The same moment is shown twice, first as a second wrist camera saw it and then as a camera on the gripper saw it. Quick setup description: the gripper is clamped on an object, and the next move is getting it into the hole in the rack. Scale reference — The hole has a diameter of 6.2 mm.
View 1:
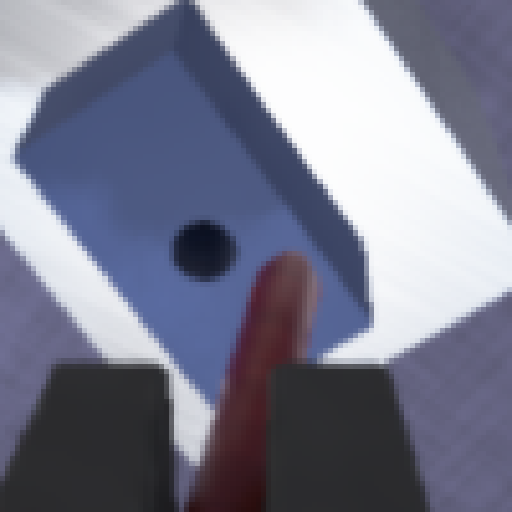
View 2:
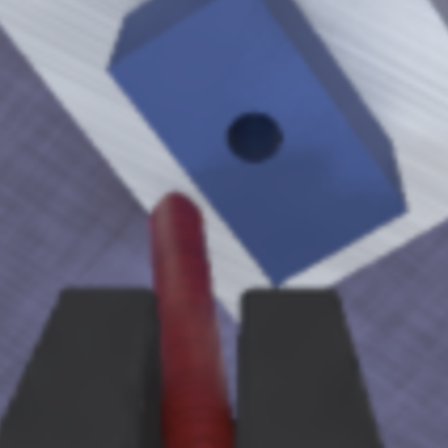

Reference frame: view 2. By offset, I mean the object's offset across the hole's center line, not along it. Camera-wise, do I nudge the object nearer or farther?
nearer
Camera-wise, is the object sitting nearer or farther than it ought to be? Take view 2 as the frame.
farther
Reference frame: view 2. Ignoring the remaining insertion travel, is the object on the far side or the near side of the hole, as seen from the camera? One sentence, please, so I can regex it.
It is on the far side.
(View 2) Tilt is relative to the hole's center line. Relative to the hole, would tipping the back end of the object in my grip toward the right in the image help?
No
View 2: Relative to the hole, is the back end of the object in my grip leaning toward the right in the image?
Yes
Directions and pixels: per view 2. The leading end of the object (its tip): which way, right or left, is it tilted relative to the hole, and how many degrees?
Left, 6°
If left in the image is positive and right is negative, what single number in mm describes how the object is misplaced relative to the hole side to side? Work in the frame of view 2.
+7.8 mm
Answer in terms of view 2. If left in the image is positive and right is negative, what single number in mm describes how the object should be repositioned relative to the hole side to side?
-7.8 mm
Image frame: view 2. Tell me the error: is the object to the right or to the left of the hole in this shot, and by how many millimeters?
To the left, 7.8 millimeters
